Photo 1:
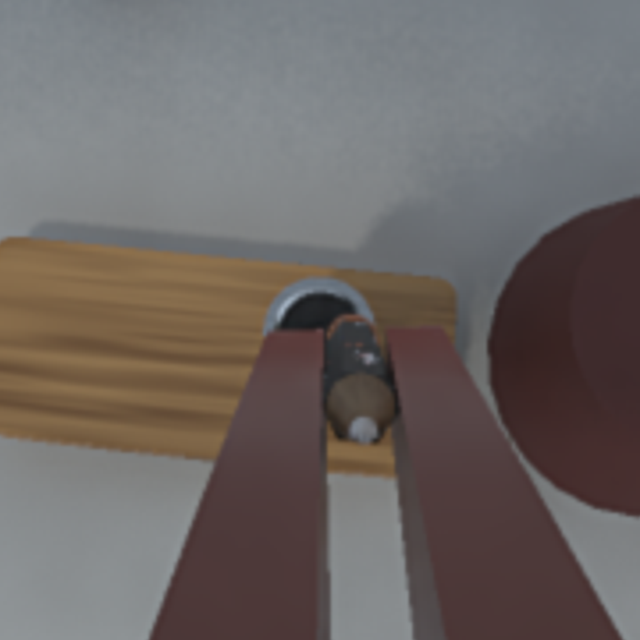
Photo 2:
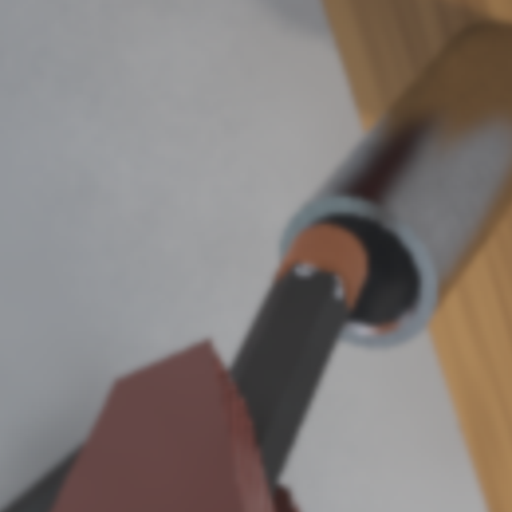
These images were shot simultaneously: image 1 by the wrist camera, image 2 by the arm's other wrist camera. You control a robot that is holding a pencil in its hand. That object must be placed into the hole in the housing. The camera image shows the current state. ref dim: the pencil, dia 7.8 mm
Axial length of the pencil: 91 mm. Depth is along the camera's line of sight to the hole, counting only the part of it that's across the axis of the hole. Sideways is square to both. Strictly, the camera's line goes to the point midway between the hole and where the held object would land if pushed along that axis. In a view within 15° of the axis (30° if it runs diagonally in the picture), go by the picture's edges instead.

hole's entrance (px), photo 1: [319, 331]
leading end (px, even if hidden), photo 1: [352, 338]
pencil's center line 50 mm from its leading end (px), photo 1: [357, 379]
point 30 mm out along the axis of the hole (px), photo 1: [314, 295]
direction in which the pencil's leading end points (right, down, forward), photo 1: [-0.10, -0.01, 0.99]
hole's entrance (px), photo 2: [356, 274]
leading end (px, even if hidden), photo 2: [329, 257]
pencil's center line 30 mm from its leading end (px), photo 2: [257, 411]
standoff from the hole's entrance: 6.4 mm
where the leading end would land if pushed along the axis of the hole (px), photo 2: [355, 226]
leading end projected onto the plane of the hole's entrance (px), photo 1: [352, 345]

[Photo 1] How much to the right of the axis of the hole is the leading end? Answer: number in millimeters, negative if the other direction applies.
+5.2

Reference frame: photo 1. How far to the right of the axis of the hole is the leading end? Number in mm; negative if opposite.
+5.2

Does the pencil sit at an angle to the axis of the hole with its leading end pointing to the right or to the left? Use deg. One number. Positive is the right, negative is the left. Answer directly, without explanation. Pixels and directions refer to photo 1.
-1

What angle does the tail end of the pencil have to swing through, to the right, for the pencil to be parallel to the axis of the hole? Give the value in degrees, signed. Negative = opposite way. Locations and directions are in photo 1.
-1

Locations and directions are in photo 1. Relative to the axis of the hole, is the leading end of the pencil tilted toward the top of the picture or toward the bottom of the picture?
up

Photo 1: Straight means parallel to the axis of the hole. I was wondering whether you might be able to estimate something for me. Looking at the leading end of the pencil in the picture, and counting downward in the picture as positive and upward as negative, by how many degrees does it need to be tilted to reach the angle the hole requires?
+14°

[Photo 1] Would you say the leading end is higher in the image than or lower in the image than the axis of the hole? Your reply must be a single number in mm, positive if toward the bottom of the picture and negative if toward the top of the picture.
+2.1

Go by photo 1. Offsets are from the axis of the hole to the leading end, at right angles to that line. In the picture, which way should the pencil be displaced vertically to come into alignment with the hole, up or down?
Up

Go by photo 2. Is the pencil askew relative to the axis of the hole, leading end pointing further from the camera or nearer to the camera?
further

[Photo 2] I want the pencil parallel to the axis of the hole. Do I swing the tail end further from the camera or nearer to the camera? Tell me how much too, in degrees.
further, 12 degrees
